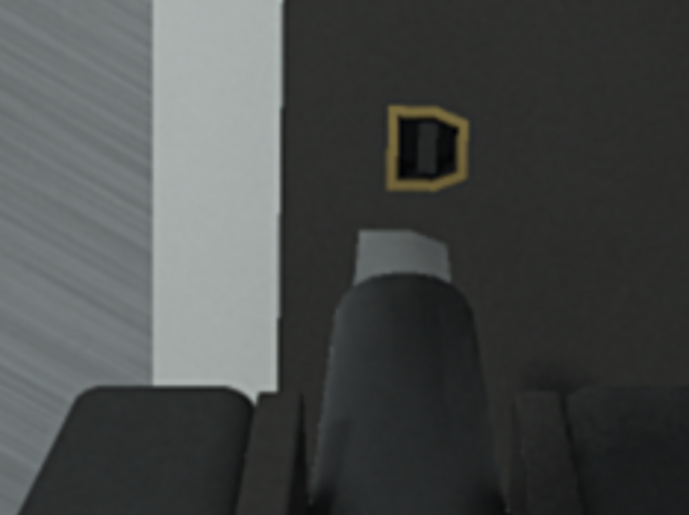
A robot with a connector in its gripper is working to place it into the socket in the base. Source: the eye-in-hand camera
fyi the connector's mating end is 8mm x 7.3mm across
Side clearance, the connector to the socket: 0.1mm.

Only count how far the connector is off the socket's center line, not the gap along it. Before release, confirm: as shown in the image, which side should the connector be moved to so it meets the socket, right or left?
Right
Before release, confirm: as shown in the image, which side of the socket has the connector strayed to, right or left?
Left
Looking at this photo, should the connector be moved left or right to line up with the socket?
It should be moved right.
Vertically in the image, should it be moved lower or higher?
Higher
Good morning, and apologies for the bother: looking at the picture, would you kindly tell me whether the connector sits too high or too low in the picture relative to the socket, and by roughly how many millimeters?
Too low, by 2.0 mm
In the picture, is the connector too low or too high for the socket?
It's too low in the picture.
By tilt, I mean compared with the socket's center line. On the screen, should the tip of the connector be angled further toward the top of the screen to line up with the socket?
No
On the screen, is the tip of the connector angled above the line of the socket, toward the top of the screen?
Yes
